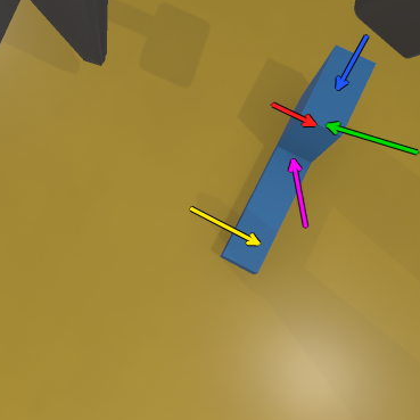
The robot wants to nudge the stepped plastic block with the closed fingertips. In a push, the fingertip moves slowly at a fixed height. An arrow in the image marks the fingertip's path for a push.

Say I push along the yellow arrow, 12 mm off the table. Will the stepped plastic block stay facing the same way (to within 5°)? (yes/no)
no
